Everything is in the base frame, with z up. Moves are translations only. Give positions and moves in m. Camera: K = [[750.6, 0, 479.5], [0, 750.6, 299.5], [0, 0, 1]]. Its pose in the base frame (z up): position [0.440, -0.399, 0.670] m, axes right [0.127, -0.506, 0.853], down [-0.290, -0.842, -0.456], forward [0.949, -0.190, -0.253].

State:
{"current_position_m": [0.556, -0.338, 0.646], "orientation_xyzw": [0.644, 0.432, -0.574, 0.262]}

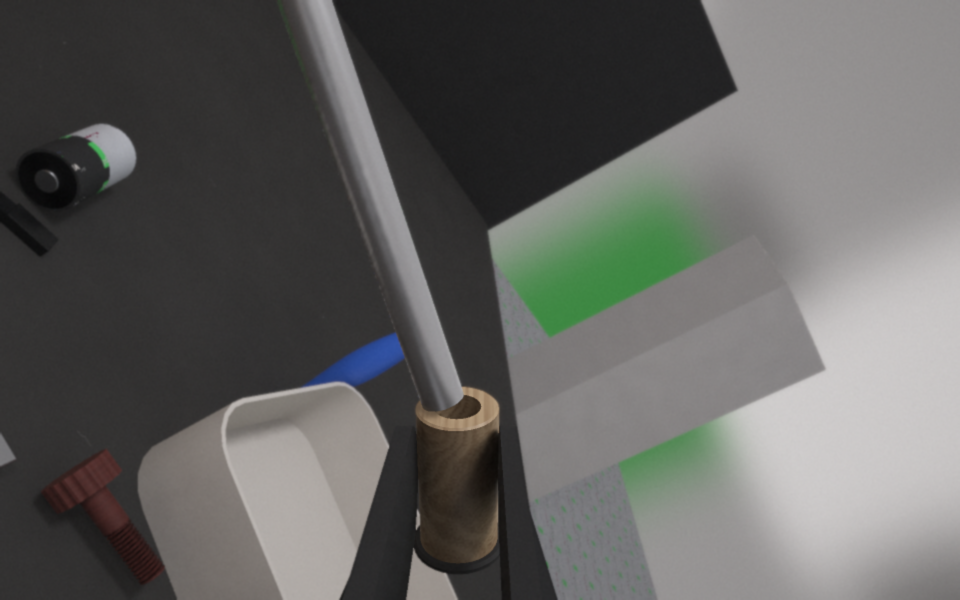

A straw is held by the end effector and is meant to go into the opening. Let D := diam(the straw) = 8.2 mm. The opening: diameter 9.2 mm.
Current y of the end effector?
-0.338 m
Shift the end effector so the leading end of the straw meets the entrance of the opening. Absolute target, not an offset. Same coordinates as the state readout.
[0.557, -0.341, 0.647]
